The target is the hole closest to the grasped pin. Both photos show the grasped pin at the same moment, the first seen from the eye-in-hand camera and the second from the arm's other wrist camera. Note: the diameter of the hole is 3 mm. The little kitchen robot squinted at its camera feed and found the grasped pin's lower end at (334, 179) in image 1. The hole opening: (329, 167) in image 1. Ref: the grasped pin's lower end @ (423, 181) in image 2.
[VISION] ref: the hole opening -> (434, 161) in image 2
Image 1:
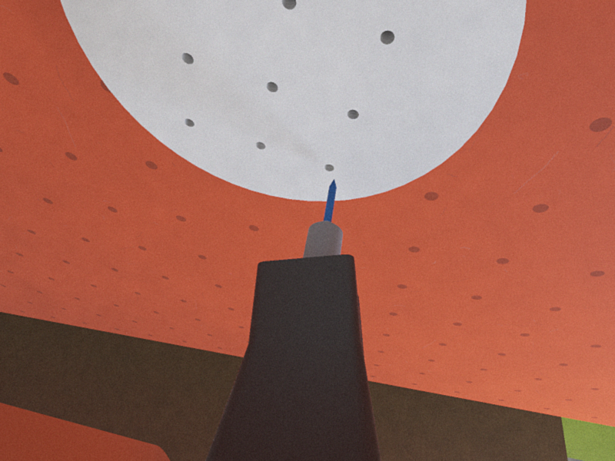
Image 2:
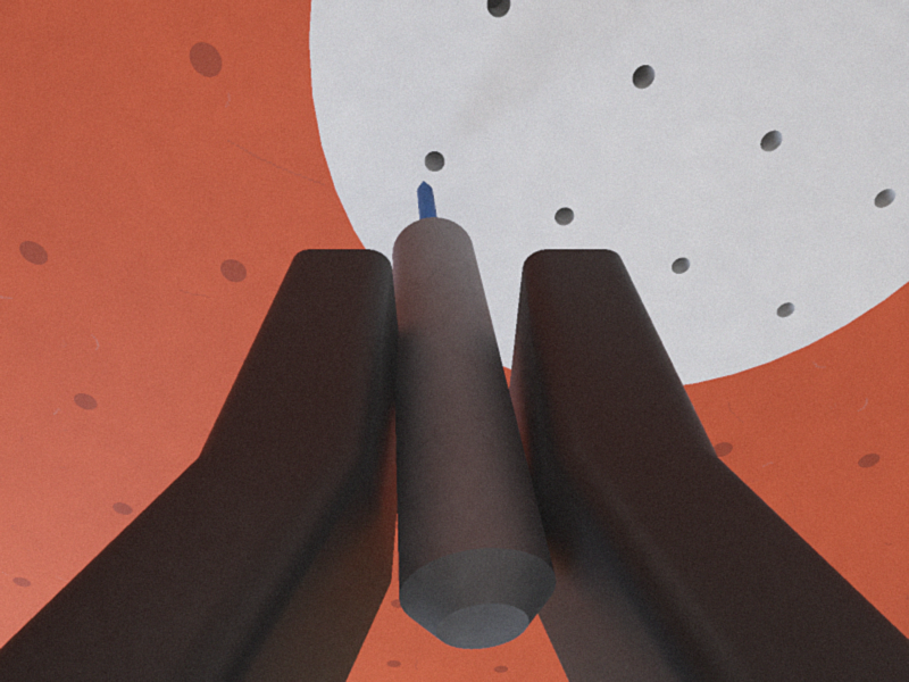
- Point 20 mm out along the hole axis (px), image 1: (317, 221)
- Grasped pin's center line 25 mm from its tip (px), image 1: (323, 245)
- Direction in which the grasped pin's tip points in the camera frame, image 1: [0.15, -0.76, 0.63]
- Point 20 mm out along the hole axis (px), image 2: (429, 216)
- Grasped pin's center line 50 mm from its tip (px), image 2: (459, 455)
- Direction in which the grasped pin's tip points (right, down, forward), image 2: [-0.10, -0.61, 0.78]
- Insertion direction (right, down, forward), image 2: [0.00, -0.57, 0.82]
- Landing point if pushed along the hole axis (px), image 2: (424, 174)
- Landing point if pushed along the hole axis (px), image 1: (335, 171)
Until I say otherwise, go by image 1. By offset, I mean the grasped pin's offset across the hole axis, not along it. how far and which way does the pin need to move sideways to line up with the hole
2 mm left
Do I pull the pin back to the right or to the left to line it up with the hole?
left
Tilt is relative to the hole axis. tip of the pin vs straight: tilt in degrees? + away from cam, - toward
+6°
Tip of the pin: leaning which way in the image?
Left
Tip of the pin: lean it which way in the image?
Right
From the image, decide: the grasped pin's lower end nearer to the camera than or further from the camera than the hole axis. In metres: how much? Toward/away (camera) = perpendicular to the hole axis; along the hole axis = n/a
Further, 0.001 m
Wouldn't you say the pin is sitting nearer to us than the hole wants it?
No
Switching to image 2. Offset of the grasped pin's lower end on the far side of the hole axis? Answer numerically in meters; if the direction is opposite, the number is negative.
0.002
